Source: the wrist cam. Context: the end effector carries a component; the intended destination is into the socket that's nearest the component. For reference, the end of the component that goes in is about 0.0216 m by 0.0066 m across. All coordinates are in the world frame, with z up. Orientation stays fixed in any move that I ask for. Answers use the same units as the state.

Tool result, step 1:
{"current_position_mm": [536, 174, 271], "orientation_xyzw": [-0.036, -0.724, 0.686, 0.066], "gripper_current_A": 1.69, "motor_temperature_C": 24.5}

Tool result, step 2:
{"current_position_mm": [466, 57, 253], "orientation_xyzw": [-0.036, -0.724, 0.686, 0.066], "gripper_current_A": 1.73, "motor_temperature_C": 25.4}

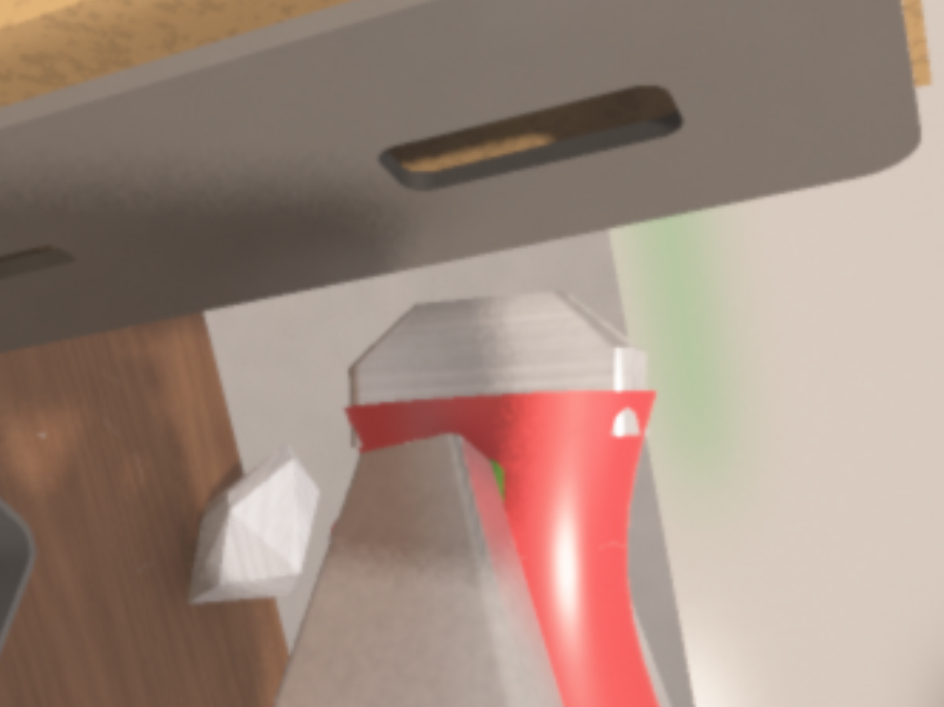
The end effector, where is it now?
[466, 57, 253]

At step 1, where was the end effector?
[536, 174, 271]

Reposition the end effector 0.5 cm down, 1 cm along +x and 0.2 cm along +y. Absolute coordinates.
[476, 59, 248]
